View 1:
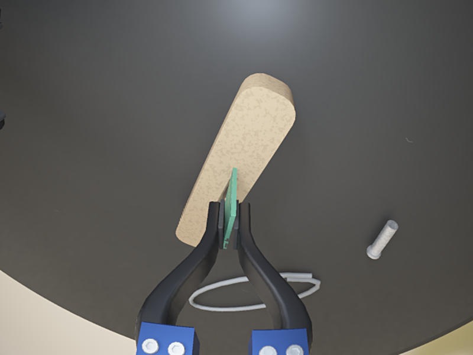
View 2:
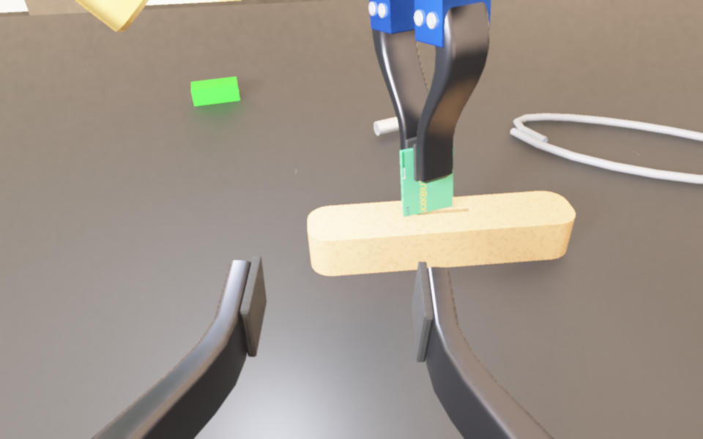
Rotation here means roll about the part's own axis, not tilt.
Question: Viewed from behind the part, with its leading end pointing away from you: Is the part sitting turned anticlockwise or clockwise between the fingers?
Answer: Clockwise
